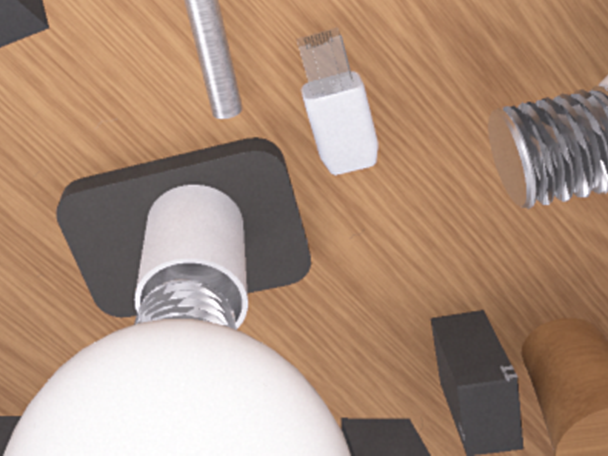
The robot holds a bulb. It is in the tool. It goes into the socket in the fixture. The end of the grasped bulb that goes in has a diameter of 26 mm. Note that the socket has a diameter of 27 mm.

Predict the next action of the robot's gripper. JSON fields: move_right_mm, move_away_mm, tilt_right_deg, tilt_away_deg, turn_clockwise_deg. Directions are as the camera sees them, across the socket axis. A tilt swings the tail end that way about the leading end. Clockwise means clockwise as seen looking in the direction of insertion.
{"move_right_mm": 1.2, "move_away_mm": 0.2, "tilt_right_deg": -1, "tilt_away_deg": 16, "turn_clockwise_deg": 0}

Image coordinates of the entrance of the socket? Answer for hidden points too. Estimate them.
(191, 303)

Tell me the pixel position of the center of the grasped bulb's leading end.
(185, 324)

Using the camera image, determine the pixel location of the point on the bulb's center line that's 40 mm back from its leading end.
(180, 430)

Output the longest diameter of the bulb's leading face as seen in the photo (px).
93 px

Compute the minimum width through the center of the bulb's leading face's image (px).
87 px

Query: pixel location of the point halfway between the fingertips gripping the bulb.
(181, 448)

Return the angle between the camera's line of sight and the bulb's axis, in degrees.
28.5°

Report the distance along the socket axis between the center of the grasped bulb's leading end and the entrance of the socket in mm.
7.7 mm

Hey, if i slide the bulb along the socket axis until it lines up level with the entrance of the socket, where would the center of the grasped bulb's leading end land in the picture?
(186, 302)

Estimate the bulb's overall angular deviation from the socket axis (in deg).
16.4°
